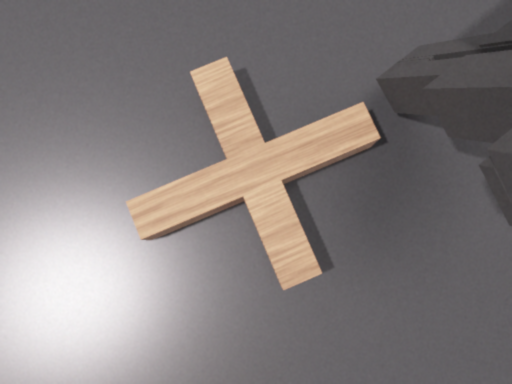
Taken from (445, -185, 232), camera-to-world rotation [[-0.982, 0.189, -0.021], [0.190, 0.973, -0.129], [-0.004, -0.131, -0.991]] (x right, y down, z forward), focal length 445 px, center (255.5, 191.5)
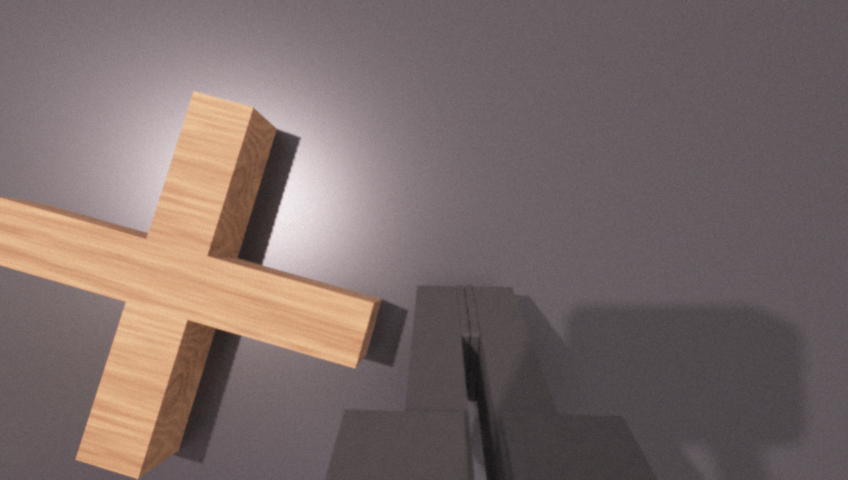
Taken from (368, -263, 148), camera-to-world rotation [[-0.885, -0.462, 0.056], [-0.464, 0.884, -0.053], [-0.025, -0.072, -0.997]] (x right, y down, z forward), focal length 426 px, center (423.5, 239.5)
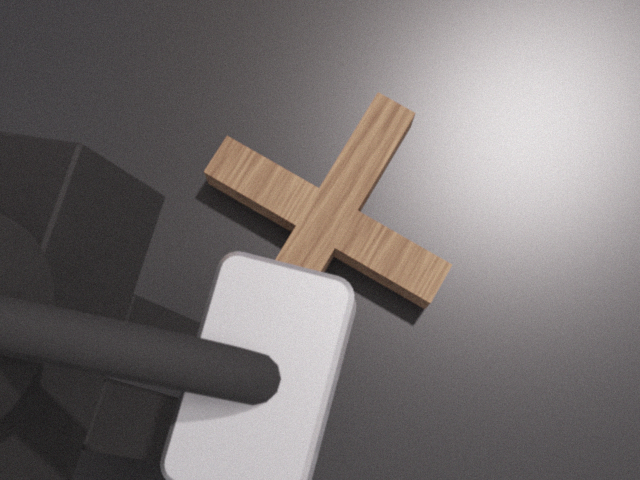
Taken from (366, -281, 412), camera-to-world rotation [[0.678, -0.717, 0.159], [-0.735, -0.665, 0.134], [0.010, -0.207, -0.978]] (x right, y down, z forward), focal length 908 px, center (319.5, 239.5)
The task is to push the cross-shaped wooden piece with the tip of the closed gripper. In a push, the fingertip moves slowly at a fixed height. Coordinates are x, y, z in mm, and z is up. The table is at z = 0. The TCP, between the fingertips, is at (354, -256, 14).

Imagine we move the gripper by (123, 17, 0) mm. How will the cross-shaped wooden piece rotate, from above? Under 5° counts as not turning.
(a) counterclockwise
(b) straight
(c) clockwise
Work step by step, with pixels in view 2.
The push goes from (463, 314) to (101, 183).
In view 2, it goes mostly left.
The center of mass is at (185, 278). Projected to the push's height, it's at (179, 278).
The push's line passes above the center of mass.
Pushing left, above the center of mass, turns it counterclockwise.
Answer: a

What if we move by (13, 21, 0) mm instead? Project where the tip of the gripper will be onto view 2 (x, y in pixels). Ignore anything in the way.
(396, 354)

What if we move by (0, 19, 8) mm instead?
(435, 374)
